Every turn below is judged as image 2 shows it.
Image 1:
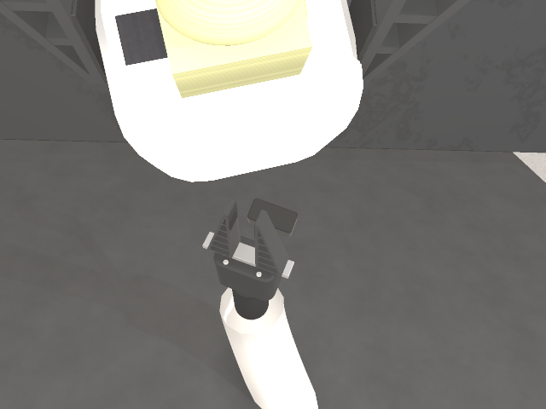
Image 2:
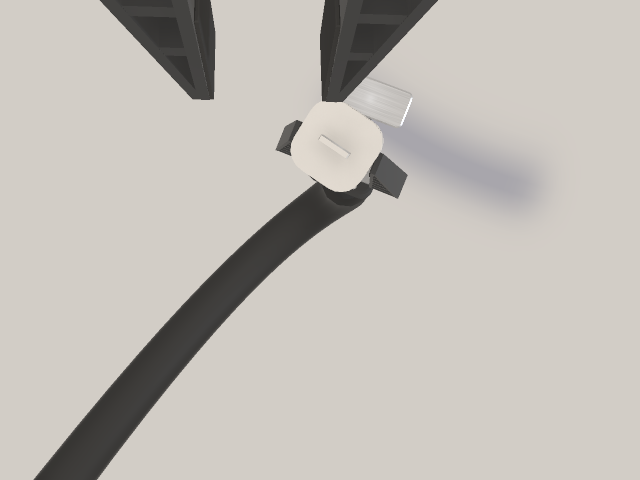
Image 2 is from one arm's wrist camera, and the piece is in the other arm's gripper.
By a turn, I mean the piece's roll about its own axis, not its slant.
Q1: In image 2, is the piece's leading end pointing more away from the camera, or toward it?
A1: toward

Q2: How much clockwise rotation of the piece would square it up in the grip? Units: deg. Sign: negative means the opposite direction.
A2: -12.5
